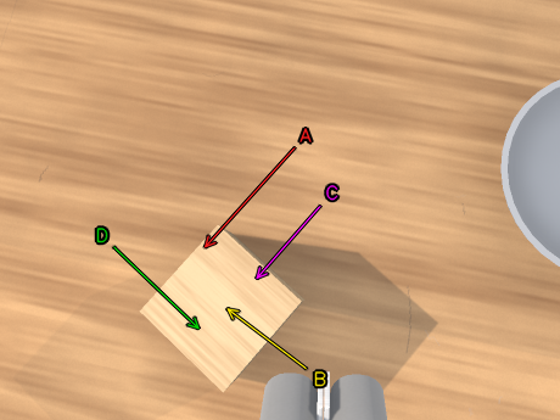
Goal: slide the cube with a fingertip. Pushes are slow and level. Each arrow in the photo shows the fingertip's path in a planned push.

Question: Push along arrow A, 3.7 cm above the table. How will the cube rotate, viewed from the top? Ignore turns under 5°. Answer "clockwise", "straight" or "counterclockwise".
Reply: counterclockwise
